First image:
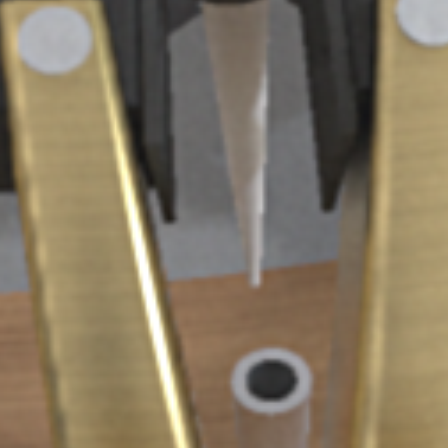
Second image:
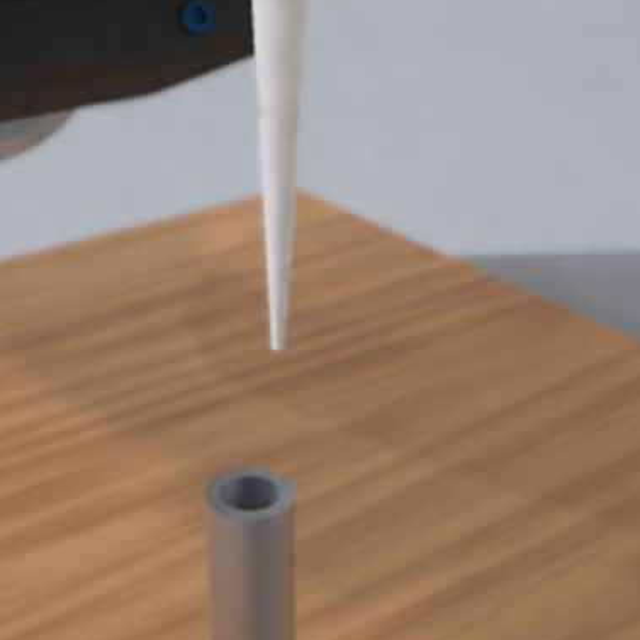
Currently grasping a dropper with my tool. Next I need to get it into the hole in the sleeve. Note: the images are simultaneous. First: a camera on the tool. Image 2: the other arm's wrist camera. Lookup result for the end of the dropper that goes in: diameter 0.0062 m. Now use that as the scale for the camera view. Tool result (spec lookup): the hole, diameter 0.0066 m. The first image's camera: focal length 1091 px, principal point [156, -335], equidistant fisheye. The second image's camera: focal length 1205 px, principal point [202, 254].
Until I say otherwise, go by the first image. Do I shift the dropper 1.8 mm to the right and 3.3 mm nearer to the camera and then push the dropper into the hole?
Yes. It's already straight, so go ahead.
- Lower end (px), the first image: [253, 282]
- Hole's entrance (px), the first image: [271, 380]
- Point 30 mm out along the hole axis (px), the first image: [269, 248]
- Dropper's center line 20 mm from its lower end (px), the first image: [247, 177]
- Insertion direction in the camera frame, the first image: [0.08, 0.91, 0.40]
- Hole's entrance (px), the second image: [250, 493]
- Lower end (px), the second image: [278, 347]
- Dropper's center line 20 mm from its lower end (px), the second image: [279, 156]
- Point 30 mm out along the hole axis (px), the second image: [244, 233]
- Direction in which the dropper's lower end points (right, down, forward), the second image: [0.02, 0.93, 0.38]
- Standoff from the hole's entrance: 18.5 mm
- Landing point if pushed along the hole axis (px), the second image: [279, 504]
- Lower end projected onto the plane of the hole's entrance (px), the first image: [256, 359]
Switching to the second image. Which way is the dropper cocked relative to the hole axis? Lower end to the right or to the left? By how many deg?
1° left
